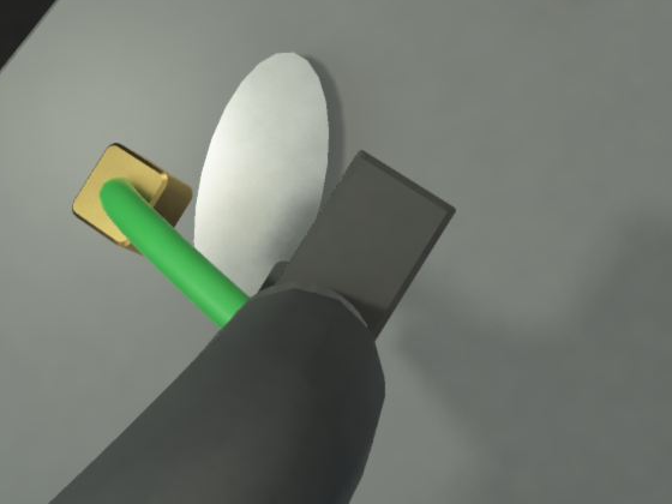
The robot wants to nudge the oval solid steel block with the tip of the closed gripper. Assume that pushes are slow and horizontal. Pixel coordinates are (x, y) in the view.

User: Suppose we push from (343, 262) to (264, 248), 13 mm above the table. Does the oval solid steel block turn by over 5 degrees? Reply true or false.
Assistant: true

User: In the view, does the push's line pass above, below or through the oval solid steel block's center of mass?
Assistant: Below it

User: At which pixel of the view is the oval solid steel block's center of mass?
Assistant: (262, 186)

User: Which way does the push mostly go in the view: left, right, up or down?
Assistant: left
